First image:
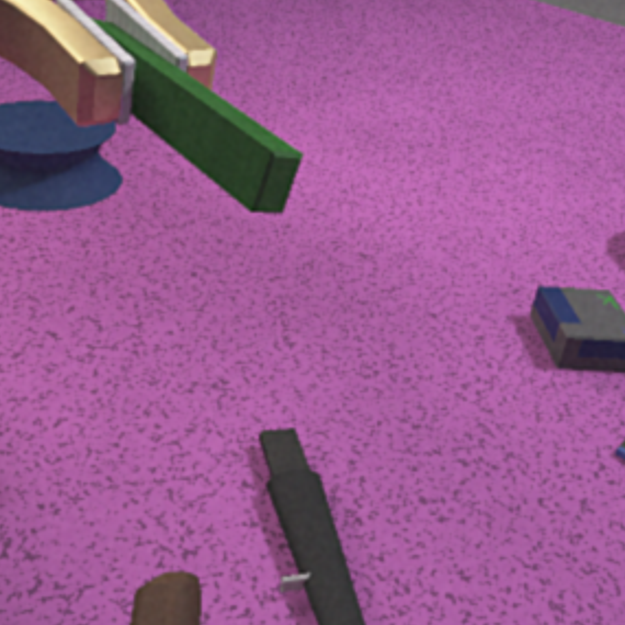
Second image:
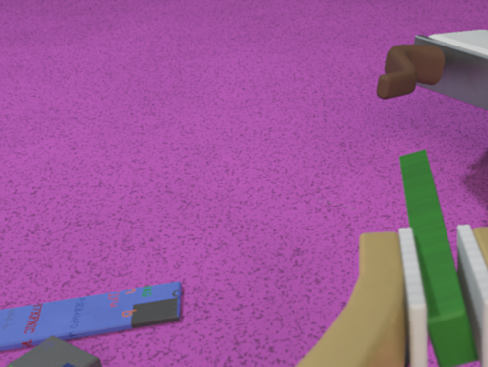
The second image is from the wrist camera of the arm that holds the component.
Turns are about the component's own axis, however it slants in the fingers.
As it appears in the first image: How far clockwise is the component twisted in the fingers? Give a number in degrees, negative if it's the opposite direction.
14
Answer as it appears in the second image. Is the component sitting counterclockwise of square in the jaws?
Yes
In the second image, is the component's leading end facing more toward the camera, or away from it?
Away
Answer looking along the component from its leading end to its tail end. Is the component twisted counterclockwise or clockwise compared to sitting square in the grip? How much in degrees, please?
Clockwise, 14°
